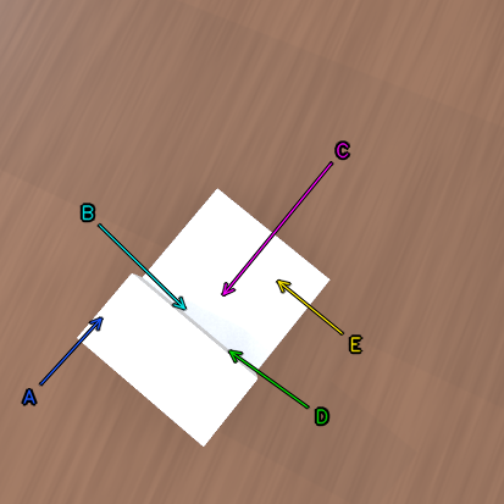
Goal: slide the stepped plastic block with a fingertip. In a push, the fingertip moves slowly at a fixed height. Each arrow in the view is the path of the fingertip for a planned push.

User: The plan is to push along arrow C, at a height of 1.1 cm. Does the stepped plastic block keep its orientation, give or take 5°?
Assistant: Yes
